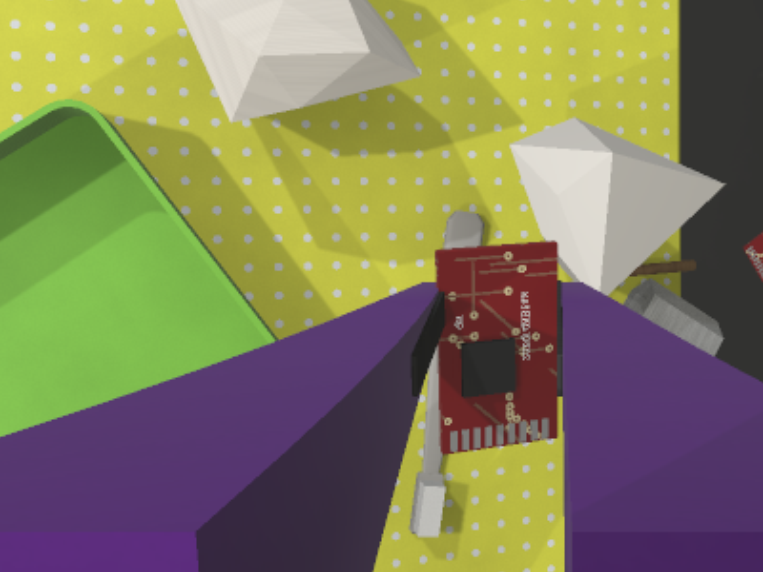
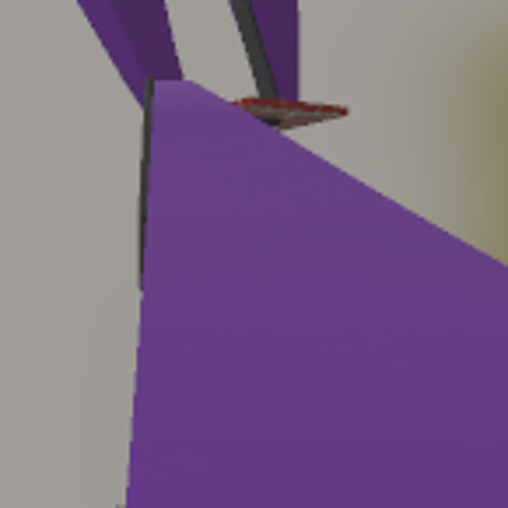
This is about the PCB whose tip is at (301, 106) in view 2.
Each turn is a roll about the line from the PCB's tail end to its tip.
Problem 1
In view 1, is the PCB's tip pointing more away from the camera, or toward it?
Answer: Away
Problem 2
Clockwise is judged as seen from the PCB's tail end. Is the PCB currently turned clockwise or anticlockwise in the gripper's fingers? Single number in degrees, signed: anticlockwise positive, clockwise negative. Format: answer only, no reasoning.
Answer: 19.7
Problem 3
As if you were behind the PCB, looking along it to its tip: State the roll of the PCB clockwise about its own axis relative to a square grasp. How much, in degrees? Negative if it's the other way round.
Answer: -19.7
